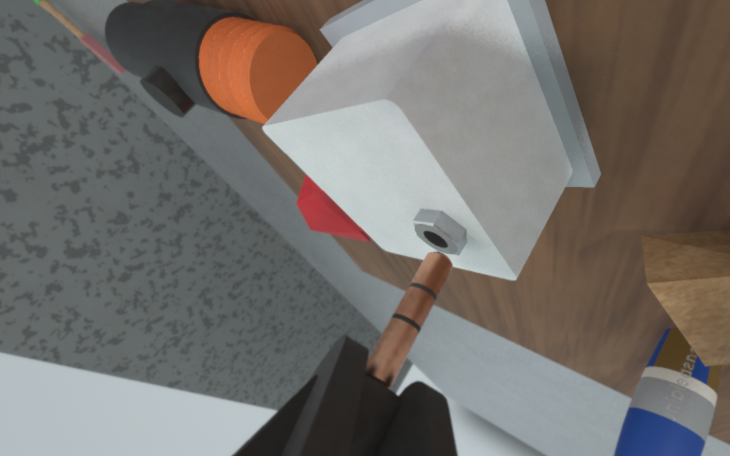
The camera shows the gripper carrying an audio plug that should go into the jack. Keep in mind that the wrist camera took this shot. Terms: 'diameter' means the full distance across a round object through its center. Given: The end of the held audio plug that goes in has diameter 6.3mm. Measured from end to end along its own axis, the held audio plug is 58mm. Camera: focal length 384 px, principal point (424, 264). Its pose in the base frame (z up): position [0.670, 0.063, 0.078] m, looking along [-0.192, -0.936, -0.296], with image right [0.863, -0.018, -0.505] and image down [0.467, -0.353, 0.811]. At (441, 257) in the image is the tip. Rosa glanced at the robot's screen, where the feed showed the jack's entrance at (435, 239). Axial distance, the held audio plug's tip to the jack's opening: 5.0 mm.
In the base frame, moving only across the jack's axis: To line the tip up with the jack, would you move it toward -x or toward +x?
-x
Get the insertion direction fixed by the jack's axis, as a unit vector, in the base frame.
[0.00, 0.00, -1.00]
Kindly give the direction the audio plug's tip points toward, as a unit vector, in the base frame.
[-0.07, -0.13, -0.99]
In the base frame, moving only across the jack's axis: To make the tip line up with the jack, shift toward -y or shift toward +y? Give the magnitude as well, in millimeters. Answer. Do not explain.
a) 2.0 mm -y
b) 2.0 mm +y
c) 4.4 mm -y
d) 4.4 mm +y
c
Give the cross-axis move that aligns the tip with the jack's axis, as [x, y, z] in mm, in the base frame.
[-4.2, -4.4, 0.0]
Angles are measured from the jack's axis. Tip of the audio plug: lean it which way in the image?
Right
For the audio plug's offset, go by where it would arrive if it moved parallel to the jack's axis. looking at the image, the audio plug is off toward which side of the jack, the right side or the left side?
the right side
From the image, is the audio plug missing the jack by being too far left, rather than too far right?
No
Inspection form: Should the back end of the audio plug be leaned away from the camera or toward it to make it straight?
The back end should be leaned 8° away from the camera.
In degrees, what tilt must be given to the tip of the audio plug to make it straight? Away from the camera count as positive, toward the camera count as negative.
-8°
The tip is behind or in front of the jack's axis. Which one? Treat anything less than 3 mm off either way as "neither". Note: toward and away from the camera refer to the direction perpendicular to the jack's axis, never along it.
in front
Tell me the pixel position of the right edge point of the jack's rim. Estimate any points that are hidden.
(447, 246)
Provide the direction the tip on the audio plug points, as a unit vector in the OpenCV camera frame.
[0.44, -0.79, 0.43]
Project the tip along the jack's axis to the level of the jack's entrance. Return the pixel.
(452, 239)
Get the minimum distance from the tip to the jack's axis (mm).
6.1 mm
